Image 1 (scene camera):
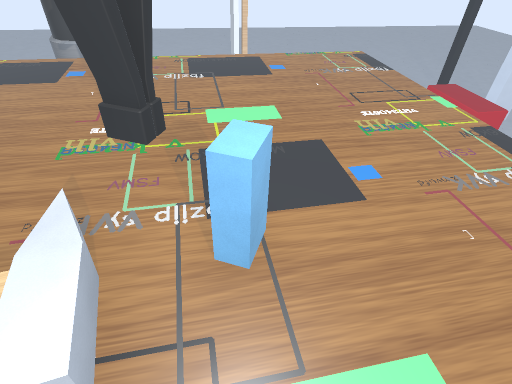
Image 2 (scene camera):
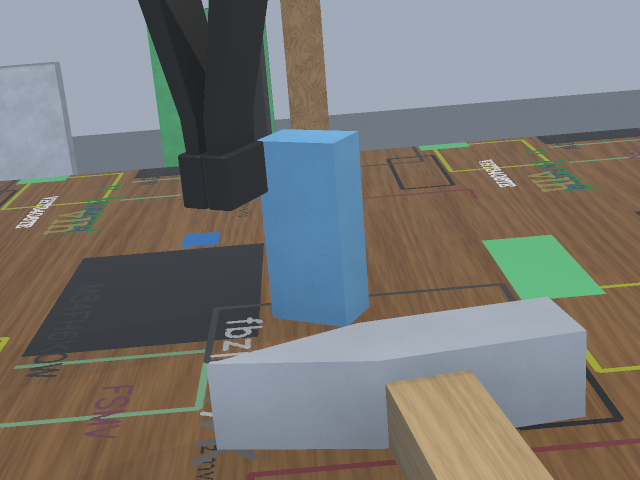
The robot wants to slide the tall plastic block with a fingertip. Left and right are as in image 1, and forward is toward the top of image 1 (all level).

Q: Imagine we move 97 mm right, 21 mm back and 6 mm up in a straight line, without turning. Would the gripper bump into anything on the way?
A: Yes
